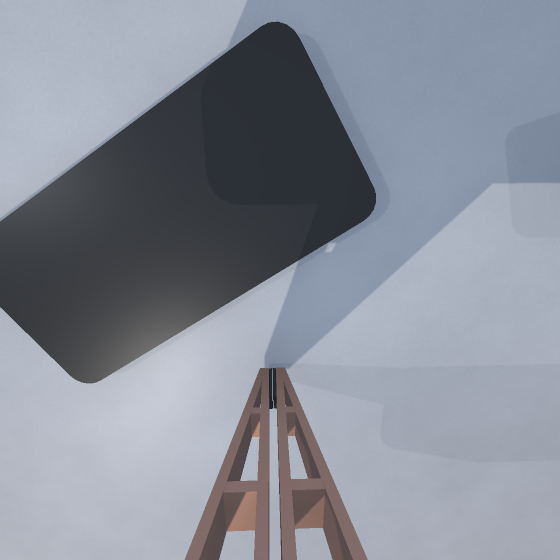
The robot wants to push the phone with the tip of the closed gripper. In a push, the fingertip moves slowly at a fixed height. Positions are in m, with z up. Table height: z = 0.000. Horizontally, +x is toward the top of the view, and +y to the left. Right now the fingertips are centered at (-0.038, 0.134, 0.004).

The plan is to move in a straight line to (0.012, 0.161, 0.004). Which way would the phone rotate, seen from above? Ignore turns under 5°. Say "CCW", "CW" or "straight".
straight

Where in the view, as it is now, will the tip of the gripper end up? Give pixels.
(198, 262)
